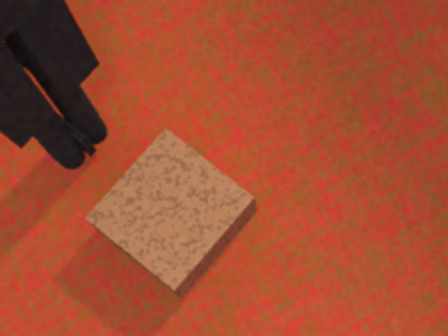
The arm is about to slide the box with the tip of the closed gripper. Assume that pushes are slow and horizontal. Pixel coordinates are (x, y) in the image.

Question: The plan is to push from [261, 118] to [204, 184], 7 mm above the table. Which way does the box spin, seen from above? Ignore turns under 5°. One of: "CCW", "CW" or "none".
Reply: none
